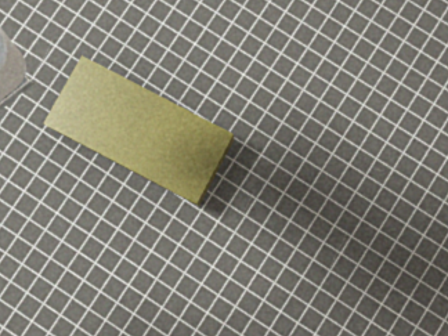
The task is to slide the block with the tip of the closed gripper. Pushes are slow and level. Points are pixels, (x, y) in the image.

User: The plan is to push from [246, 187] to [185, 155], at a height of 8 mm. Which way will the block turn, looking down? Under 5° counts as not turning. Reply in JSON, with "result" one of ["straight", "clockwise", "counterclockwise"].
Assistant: {"result": "straight"}
